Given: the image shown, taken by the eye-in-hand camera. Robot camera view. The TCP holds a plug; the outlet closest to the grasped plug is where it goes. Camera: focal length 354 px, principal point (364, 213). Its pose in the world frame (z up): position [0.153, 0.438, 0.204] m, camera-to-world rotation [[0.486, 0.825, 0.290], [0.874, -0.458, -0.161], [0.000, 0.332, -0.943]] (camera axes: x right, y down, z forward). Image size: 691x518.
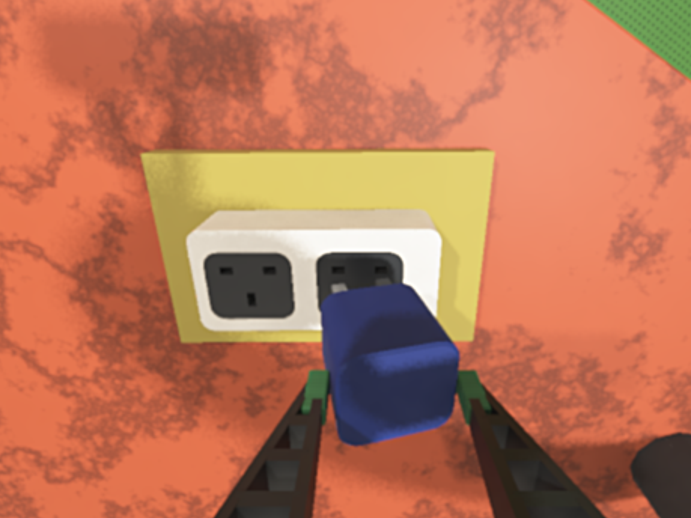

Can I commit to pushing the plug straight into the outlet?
Not yet. Tilt the plug's tail end 14° left, pivoting on its tip. Move the plug 3 mm toward the camera. Then guide it straight in.
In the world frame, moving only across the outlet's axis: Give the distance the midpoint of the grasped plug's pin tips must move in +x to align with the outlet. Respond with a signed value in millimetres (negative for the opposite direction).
-3
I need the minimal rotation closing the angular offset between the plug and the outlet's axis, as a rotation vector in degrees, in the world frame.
[12, -7, 0]
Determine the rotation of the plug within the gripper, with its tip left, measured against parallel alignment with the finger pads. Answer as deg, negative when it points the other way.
14
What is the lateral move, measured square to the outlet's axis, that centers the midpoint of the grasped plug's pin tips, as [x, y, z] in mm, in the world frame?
[-2.6, 1.2, 0.0]
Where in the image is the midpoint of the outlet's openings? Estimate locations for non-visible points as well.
(360, 286)
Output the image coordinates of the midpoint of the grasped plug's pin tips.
(360, 301)
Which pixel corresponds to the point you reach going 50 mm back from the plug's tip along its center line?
(391, 376)
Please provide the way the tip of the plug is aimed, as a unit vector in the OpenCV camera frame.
[-0.24, -0.32, 0.92]
